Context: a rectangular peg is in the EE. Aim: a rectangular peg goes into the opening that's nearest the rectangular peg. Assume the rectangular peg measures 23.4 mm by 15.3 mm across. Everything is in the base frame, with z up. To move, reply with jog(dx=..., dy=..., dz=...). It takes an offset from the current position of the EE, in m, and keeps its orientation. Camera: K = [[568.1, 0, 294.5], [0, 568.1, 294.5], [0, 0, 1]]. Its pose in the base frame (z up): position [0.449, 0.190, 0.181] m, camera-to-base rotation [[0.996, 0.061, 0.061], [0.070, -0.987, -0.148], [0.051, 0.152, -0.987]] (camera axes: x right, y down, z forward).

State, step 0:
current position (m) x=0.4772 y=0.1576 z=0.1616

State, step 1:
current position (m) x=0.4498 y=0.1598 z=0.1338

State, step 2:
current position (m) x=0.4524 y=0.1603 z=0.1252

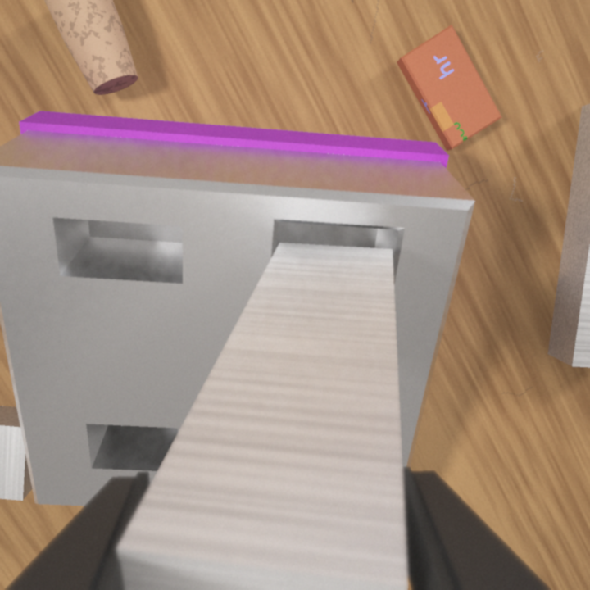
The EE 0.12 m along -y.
jog(dx=0.0000, dy=-0.1200, dz=0.0000)
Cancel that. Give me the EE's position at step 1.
x=0.4498 y=0.1598 z=0.1338
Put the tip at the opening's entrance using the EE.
jog(dx=0.0004, dy=0.0027, dz=-0.0040)
